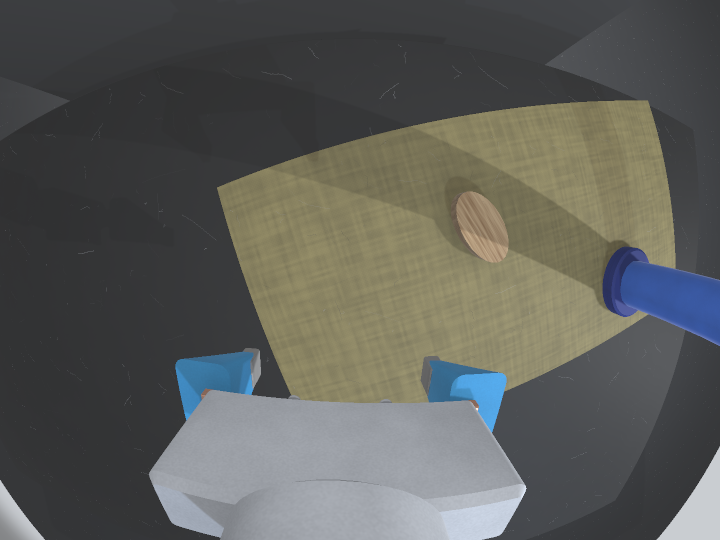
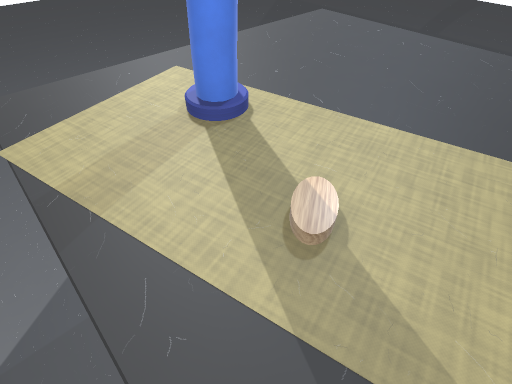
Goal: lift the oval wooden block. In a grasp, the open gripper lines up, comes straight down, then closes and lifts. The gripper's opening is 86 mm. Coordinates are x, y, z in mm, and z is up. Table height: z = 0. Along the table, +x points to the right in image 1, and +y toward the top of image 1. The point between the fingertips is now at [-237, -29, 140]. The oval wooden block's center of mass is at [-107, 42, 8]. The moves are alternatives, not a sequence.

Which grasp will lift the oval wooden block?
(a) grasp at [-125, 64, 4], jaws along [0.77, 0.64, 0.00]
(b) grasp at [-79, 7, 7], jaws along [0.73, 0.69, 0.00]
(a)

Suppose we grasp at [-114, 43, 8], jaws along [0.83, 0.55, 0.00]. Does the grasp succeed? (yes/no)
yes

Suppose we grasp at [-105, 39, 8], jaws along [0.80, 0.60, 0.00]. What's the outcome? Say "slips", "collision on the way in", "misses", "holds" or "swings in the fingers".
holds
